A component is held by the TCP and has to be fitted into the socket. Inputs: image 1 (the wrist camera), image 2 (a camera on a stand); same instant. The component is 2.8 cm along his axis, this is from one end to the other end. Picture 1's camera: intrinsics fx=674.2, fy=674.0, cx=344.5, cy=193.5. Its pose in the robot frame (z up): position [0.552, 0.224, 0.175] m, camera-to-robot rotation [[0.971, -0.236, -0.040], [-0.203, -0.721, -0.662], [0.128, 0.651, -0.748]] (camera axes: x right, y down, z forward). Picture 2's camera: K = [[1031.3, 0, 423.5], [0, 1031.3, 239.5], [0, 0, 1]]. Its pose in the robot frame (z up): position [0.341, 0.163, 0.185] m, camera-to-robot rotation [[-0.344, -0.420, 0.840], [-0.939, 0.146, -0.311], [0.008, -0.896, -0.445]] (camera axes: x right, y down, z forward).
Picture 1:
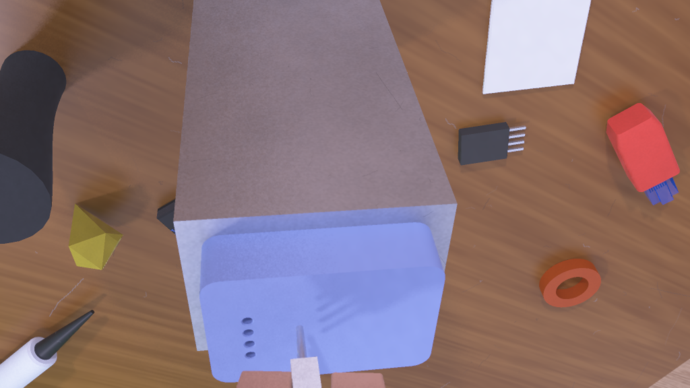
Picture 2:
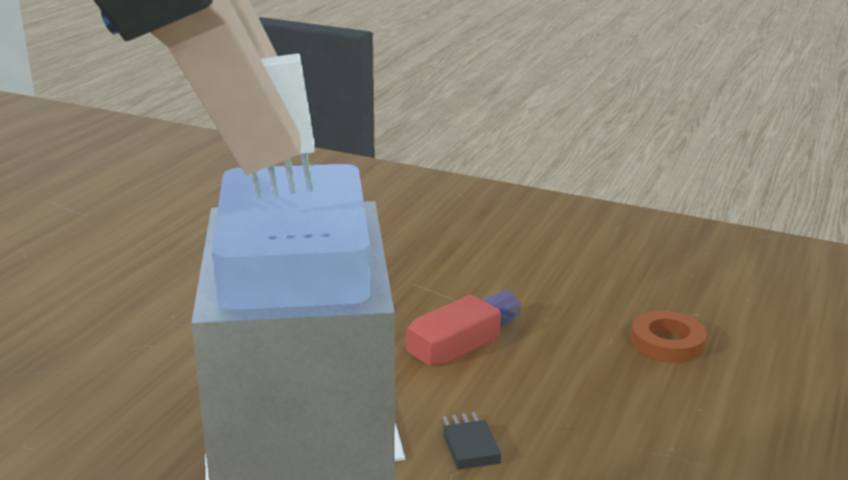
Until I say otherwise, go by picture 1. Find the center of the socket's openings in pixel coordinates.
x=249, y=339
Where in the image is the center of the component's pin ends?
x=300, y=348
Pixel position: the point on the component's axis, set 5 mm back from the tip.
x=302, y=369
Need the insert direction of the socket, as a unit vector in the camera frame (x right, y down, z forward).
[-0.13, -0.65, 0.75]
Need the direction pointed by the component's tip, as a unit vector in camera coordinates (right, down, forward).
[-0.14, -0.56, 0.82]
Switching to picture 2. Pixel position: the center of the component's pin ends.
x=284, y=194
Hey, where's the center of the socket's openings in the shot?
x=298, y=235
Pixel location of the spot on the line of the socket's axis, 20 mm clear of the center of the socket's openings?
x=293, y=141
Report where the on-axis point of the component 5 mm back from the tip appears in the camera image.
x=280, y=171
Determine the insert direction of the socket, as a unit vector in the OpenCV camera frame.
[-0.01, 0.90, 0.44]
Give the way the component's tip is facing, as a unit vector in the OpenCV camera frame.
[0.11, 0.89, 0.45]
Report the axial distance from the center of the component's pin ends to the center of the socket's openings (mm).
5.0 mm
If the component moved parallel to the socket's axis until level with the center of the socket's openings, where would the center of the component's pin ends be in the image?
x=286, y=216
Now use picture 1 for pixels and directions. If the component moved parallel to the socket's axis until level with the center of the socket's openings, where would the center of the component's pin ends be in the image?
x=298, y=326
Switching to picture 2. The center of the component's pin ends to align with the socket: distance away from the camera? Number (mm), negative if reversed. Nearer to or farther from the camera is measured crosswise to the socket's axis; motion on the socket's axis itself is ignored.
-9.5
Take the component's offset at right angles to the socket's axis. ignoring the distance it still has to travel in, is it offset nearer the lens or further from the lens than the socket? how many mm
further from the lens, 9.5 mm
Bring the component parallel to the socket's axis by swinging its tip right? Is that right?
No
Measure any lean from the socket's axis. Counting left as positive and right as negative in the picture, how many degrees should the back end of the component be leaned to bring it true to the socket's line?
-6.5°
